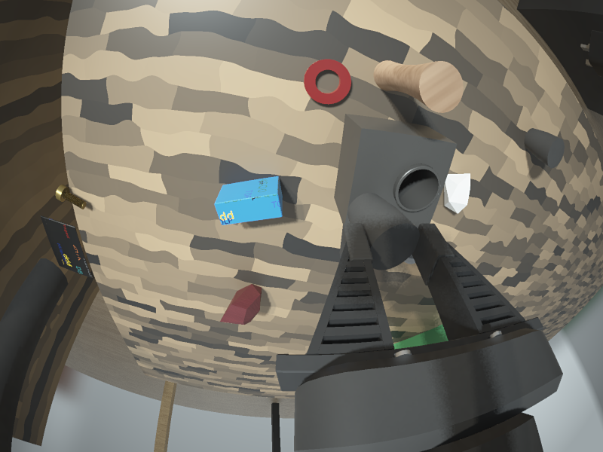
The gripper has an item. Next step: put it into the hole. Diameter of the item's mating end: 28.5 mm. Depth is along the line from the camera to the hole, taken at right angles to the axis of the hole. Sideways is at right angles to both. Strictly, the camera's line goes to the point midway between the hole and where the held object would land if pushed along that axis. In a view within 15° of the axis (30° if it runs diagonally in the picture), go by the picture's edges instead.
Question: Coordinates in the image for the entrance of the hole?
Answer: (419, 190)

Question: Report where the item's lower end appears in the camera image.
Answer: (365, 209)

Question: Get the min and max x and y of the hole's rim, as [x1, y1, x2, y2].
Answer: [398, 169, 438, 209]

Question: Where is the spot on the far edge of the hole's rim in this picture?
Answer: (427, 205)

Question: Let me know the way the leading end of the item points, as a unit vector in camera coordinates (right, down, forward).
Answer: [-0.24, -0.59, 0.77]

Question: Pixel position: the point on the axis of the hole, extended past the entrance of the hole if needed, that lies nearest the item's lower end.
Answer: (421, 193)

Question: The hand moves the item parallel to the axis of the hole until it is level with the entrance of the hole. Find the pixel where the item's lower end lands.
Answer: (363, 206)

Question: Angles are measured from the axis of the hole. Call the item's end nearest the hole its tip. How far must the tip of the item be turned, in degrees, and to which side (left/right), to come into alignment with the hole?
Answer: 7 degrees, right

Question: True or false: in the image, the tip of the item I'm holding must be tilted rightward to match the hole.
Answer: True

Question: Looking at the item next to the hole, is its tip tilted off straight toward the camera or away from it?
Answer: Its tip is tilted off toward the camera.

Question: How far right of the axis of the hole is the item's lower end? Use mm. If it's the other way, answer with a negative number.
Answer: -34

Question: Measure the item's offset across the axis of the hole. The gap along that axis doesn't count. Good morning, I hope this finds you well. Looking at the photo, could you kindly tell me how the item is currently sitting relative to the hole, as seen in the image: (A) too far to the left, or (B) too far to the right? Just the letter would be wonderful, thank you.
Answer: A
